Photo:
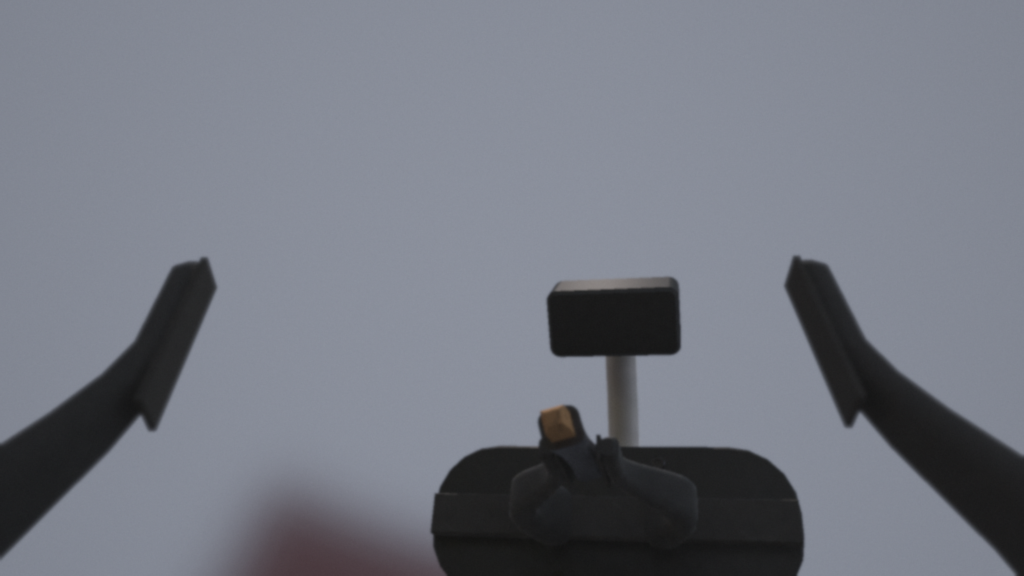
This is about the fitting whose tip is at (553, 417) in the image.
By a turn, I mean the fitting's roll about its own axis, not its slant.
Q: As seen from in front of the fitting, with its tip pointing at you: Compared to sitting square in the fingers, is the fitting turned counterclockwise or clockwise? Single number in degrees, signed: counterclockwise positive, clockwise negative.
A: 16
